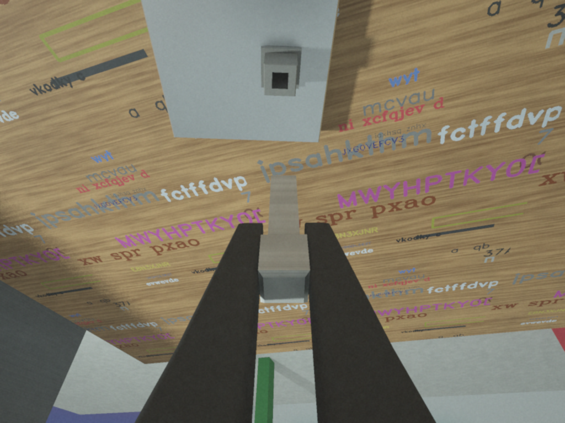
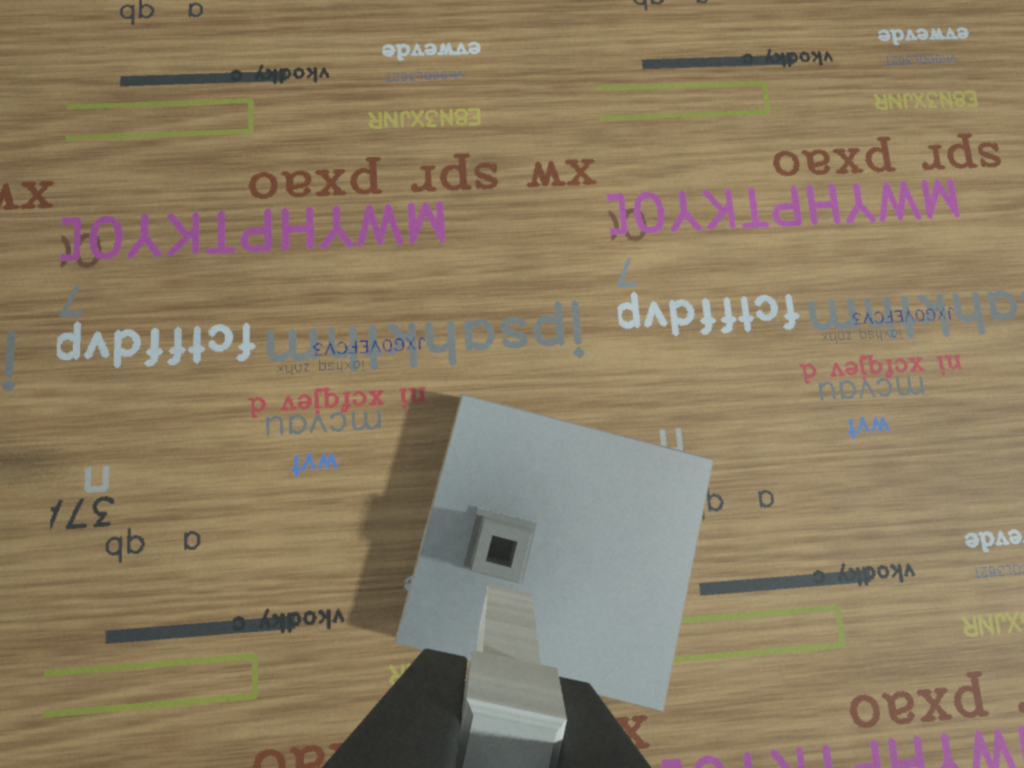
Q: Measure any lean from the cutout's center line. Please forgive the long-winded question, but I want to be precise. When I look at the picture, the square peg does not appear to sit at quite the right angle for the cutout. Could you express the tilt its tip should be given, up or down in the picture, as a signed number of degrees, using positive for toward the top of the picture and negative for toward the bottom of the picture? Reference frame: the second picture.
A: -8°
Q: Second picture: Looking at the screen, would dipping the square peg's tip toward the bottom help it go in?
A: Yes
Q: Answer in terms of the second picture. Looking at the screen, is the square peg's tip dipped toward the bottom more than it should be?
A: No
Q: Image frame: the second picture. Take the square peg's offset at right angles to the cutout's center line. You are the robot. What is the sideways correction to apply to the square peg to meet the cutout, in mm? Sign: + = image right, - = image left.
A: +2.2 mm
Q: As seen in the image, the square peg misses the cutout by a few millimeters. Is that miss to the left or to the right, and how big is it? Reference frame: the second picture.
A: To the left, 2.2 mm
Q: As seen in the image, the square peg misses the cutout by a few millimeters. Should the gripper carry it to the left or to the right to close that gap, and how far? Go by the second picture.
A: To the right, 2.2 mm
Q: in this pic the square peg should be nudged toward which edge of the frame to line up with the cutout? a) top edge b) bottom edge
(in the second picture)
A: b
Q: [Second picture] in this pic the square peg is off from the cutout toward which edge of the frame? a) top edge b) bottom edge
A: a
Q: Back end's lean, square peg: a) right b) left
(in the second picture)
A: b
